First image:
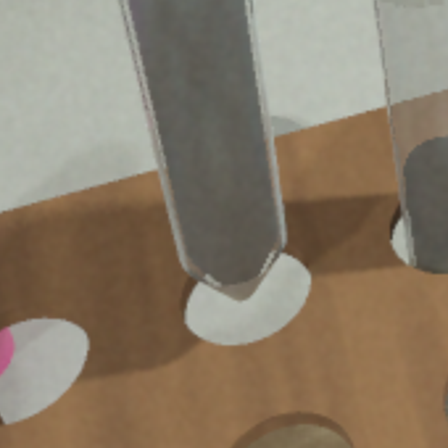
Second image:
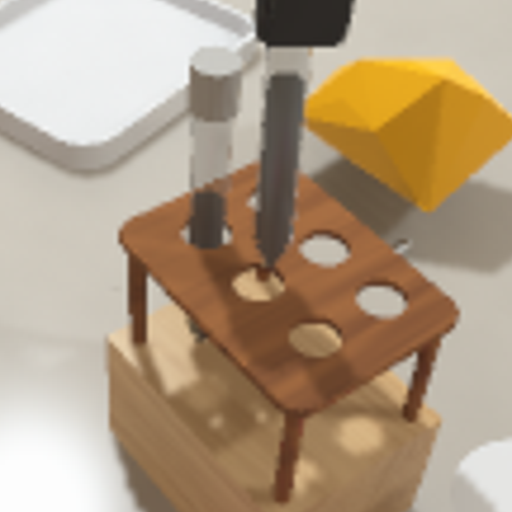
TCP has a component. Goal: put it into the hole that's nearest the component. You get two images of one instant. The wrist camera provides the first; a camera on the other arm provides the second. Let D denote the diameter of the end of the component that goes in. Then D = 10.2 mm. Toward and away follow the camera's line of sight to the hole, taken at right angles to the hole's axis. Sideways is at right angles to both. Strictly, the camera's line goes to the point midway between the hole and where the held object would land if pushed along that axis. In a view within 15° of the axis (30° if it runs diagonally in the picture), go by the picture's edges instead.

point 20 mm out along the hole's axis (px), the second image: (265, 225)

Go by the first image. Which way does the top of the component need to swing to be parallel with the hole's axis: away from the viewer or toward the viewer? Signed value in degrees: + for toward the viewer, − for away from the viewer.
-2
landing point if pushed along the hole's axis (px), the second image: (268, 277)
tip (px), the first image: (242, 290)
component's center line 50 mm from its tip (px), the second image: (284, 103)

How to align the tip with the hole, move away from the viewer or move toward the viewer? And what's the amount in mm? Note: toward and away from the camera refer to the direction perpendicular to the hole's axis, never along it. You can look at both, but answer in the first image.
away, 3.0 mm

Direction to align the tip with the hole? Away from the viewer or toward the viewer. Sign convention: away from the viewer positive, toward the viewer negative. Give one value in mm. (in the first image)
3.0
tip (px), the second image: (270, 266)
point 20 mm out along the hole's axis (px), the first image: (213, 176)

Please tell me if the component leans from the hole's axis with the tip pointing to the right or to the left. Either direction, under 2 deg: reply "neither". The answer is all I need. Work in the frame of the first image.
left

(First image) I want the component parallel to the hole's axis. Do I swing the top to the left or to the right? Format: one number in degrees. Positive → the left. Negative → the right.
3
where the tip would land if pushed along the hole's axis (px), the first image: (249, 312)
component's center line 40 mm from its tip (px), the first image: (193, 31)
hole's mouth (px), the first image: (246, 289)
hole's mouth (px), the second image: (259, 281)
